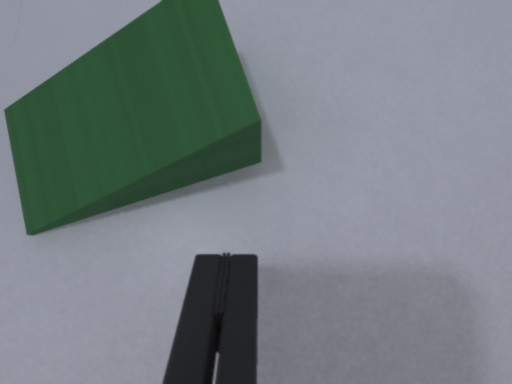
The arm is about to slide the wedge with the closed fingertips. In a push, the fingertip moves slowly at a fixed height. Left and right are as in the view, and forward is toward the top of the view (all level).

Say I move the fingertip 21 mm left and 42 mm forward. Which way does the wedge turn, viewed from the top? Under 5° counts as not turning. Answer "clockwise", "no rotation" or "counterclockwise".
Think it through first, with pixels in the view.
The push goes from (227, 272) to (164, 140).
In the view, it goes mostly up.
The center of mass is at (153, 112). Projected to the push's height, it's at (145, 100).
The push's line passes through the center of mass.
Pushing up, through the center of mass, slides it with almost no turn.
Answer: no rotation

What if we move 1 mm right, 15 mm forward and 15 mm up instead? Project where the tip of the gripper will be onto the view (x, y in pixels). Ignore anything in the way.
(228, 215)
